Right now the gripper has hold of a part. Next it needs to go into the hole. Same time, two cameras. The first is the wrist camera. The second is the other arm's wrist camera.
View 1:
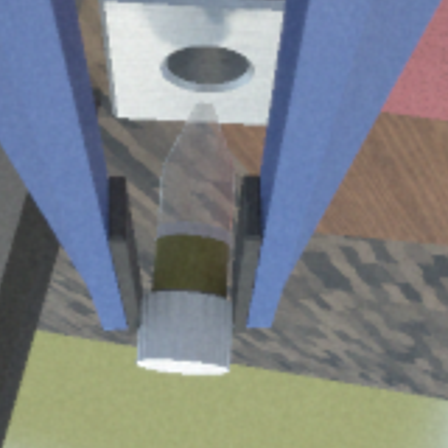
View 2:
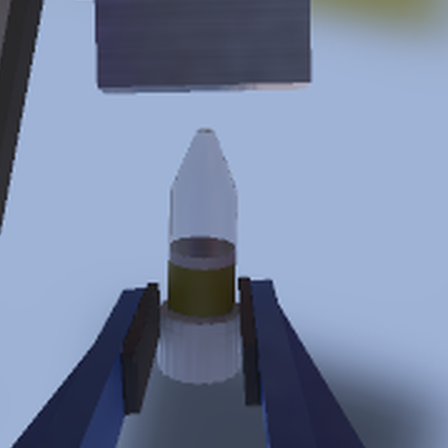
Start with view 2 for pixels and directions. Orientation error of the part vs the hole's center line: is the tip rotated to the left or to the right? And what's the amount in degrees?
2.9° right

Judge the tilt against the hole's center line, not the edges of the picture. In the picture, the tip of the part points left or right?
right

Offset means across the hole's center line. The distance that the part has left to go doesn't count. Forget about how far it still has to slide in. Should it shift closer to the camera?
No

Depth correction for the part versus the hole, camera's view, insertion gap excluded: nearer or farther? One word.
farther

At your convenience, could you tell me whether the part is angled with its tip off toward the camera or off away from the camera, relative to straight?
Toward

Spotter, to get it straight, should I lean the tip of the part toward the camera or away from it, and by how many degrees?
Away from the camera, 3.7°
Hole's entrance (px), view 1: (207, 70)
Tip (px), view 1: (204, 106)
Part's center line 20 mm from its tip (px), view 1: (195, 216)
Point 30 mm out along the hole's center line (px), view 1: (202, 228)
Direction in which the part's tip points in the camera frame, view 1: [0.08, -0.99, 0.08]
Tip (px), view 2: (205, 130)
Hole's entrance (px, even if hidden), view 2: (206, 83)
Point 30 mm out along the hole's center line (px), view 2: (210, 236)
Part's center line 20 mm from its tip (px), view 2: (202, 232)
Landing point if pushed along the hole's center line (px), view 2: (204, 84)
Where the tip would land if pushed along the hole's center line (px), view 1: (205, 60)
